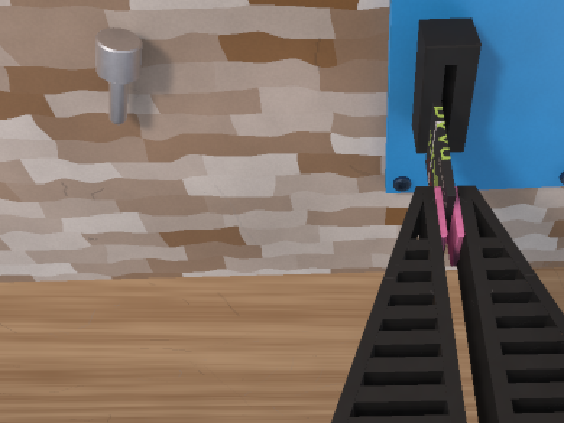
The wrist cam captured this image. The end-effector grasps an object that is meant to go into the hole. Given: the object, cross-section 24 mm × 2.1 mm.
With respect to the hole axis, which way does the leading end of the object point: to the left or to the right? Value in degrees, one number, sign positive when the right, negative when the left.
3
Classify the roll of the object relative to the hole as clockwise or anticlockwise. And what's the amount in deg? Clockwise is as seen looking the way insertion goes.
0°
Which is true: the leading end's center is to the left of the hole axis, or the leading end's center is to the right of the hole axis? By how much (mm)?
Left, 5 mm
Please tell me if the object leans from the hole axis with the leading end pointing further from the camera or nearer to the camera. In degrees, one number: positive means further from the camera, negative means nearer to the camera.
-5
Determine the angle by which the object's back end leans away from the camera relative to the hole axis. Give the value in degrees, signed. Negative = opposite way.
5
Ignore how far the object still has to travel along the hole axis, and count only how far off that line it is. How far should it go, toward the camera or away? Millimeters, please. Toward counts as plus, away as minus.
+5 mm
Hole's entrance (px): (446, 104)
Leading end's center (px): (432, 132)
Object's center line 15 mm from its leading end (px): (438, 173)
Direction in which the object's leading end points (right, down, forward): [-0.02, -0.79, 0.61]
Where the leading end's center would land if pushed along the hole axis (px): (430, 122)
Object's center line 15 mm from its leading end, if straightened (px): (440, 169)
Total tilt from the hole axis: 6°
